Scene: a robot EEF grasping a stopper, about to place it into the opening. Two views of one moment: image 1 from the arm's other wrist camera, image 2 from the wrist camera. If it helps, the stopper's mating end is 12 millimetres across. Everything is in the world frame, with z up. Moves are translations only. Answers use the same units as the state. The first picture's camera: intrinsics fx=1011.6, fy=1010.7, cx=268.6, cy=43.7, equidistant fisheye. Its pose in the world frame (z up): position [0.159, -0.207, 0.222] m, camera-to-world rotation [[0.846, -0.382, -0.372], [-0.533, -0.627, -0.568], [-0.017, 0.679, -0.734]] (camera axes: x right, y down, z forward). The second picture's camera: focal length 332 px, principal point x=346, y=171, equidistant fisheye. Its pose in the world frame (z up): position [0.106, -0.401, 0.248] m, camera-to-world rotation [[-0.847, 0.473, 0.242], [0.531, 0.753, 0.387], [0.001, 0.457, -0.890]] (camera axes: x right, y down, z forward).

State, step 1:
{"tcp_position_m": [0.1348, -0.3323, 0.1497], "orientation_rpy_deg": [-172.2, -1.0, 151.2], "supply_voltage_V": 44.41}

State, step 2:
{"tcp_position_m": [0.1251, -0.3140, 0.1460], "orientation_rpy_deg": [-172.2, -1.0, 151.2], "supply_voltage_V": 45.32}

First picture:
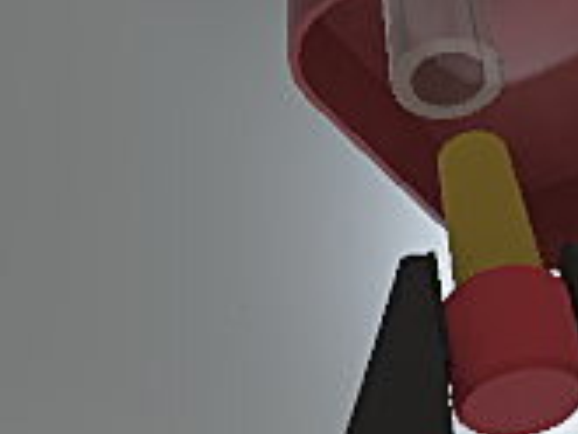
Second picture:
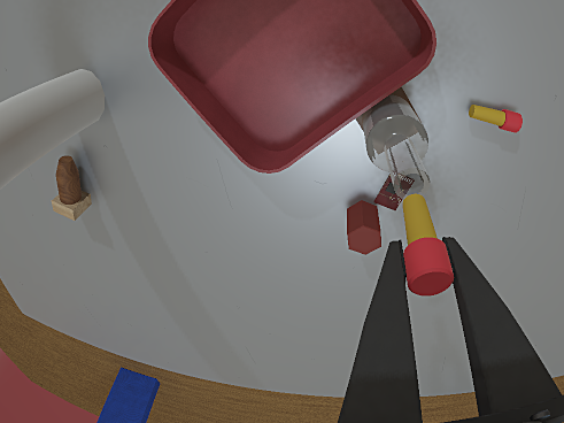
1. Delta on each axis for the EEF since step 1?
[-0.0097, 0.0183, -0.0037]
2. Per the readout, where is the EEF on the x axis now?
0.1251 m
